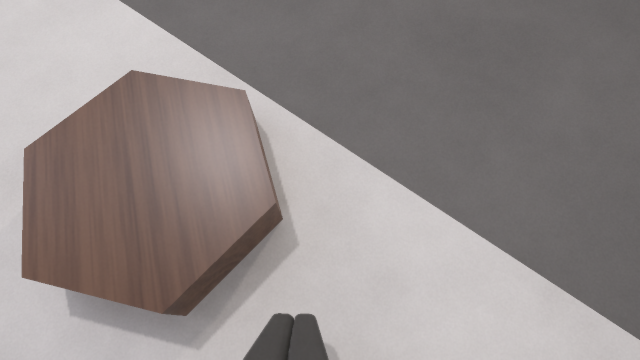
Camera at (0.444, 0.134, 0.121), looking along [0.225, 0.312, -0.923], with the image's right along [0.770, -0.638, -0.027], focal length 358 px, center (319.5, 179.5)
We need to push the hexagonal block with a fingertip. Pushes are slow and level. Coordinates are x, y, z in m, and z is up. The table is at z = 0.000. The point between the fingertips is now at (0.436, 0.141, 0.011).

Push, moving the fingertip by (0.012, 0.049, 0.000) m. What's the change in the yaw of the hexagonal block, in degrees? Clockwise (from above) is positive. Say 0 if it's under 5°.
-20

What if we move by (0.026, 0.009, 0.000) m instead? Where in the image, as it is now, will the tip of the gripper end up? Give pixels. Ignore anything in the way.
(341, 245)
